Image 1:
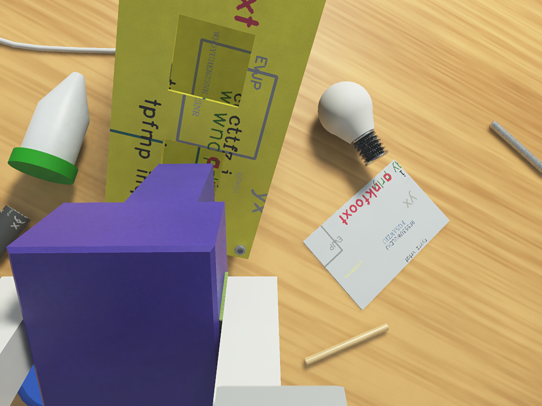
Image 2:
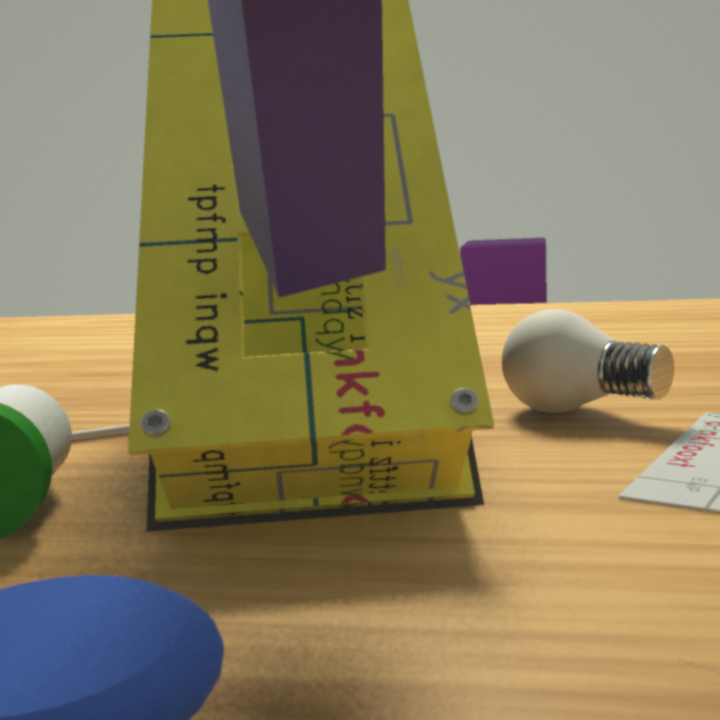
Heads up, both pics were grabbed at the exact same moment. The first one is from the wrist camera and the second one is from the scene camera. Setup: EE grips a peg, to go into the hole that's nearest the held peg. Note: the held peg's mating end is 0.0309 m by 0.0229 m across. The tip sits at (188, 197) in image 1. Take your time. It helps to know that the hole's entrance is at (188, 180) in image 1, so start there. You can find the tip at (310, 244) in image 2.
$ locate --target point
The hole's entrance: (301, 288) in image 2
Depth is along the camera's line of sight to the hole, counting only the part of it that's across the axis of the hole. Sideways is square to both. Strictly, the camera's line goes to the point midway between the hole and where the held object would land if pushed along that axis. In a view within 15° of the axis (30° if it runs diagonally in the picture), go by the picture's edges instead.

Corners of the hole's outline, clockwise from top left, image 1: (164, 139), (224, 153), (210, 216), (155, 204)
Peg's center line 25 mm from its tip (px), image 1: (178, 218)
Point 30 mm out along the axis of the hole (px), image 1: (176, 214)
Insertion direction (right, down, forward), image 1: [0.00, -0.51, 0.86]
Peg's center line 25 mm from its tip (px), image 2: (301, 142)
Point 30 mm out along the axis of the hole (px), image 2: (296, 195)
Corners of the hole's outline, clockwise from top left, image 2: (240, 234), (353, 228), (367, 347), (244, 355)
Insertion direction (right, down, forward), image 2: [-0.02, 0.55, 0.83]
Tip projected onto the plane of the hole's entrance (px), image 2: (312, 287)
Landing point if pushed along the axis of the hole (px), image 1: (193, 181)
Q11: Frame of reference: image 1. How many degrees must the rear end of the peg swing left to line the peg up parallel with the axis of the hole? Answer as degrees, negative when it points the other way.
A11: -3
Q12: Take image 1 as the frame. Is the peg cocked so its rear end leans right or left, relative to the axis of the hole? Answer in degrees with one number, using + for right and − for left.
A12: -3
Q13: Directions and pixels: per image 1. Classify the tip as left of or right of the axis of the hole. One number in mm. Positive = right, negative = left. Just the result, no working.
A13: 2.4
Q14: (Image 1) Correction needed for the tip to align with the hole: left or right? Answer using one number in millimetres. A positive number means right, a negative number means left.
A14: -2.4
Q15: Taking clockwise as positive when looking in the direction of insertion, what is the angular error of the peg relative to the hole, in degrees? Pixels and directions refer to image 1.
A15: -14°
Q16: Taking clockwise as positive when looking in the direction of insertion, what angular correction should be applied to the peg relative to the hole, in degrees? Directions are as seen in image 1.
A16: 14°
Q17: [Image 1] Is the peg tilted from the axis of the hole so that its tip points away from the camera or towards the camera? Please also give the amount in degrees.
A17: 11° away
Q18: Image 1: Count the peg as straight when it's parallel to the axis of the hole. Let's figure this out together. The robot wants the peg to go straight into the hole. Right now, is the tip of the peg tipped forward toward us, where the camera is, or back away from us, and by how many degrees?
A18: Back away from us, 11 degrees.
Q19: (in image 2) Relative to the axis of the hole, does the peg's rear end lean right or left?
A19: Left
